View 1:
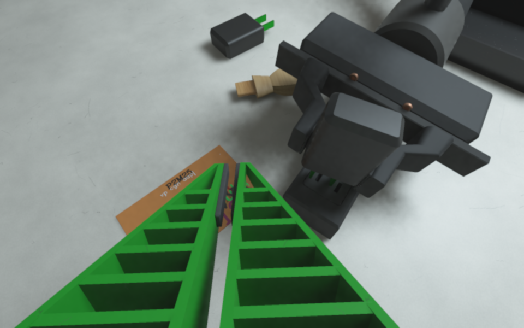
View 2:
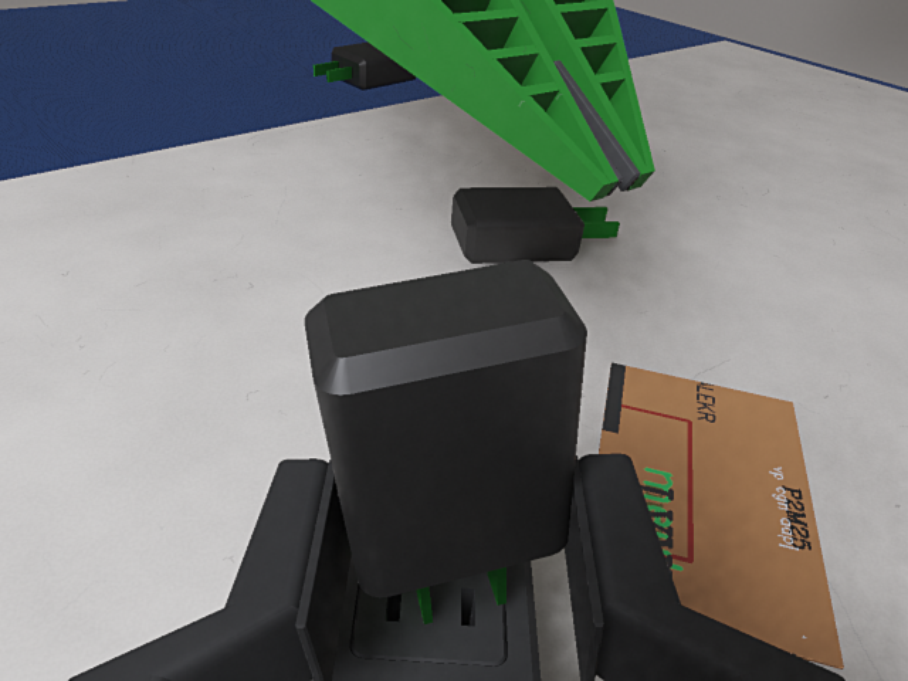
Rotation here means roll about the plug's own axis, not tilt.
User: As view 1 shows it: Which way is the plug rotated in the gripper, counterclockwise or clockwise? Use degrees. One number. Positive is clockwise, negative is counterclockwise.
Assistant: -15.4
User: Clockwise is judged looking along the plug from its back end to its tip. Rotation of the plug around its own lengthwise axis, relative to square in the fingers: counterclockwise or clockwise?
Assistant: counterclockwise
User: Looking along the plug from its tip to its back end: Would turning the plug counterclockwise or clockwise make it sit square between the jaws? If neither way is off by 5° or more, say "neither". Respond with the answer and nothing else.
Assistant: counterclockwise
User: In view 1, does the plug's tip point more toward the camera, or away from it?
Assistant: away
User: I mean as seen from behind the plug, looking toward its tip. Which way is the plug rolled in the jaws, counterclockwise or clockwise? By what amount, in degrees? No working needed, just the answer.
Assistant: 15.4° counterclockwise
